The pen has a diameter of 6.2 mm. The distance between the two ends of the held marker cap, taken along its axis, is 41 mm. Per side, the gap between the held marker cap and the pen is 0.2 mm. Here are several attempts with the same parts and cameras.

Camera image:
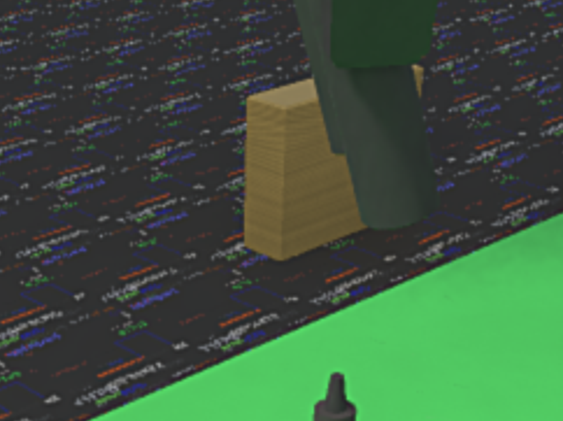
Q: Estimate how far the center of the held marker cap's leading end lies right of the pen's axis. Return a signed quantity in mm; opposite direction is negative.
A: 6.5

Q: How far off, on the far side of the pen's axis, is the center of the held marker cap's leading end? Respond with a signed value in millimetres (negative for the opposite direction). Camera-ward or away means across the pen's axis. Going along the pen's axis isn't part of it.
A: 7.1

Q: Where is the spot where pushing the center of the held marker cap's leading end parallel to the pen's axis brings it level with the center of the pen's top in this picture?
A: [388, 353]

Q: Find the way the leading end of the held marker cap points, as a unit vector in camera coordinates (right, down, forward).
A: [0.30, 0.81, 0.51]

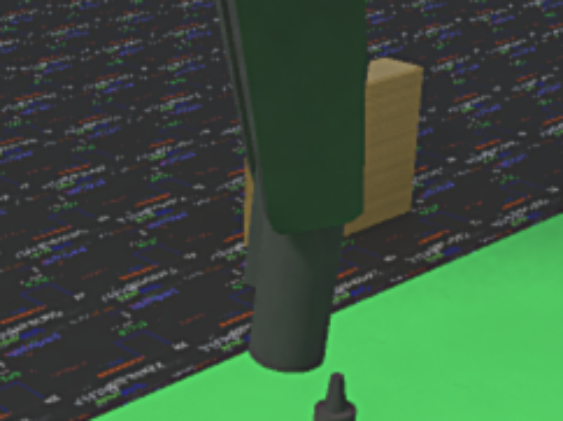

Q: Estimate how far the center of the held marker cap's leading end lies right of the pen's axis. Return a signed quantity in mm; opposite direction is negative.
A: -6.8

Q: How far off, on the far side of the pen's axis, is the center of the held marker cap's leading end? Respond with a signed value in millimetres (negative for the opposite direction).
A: 3.8

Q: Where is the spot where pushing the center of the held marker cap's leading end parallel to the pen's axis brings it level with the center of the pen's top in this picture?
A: [286, 359]

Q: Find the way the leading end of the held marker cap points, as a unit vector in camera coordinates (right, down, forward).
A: [-0.07, 0.85, 0.52]

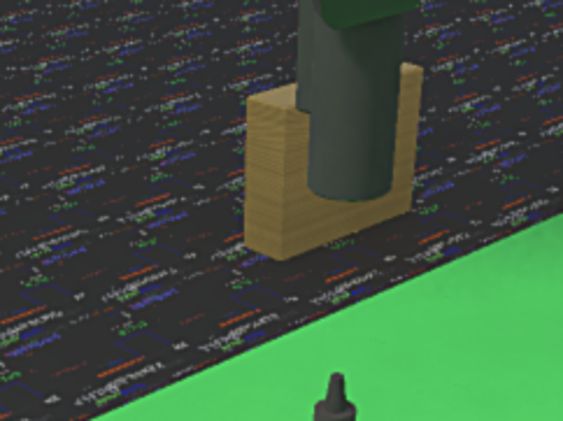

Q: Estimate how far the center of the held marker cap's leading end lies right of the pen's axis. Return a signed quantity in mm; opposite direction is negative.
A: 0.0

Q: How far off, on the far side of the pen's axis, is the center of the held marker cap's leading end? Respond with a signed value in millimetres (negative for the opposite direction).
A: 0.0

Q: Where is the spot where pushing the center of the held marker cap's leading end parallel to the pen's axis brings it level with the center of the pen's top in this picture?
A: [337, 375]

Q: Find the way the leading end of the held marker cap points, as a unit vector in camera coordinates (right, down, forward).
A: [0.02, 0.86, 0.52]
